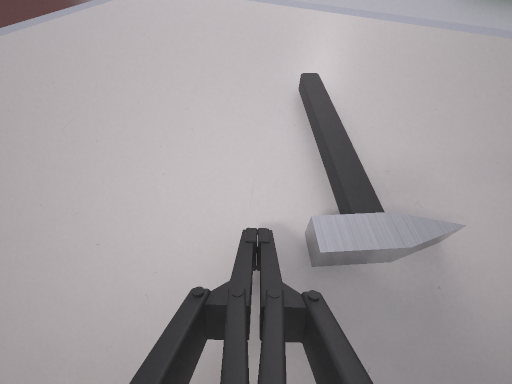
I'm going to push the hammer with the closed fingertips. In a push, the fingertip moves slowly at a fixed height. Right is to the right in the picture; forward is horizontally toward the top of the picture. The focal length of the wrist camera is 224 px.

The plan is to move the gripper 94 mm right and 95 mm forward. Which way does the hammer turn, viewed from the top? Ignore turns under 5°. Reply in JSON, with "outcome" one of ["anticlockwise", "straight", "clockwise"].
{"outcome": "clockwise"}

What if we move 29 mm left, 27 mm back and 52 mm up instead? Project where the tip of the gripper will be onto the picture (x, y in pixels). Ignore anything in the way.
(183, 250)

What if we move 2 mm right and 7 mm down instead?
(259, 246)

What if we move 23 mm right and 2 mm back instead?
(293, 245)
